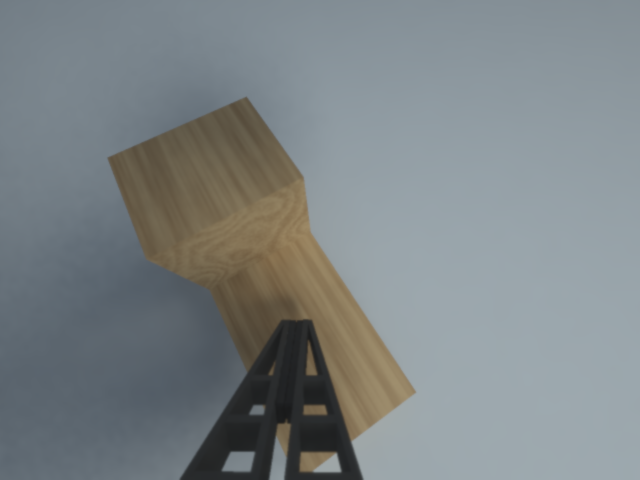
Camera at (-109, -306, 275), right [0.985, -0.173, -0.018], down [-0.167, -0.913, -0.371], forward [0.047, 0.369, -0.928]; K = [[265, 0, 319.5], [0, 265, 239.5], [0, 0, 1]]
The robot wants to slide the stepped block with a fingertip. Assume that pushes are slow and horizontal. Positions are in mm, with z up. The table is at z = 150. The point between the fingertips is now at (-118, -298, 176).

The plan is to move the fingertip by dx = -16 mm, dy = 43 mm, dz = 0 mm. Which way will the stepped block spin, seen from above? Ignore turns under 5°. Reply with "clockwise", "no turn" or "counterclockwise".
no turn

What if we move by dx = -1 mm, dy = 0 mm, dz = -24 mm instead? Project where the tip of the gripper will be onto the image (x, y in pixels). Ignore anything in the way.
(300, 331)
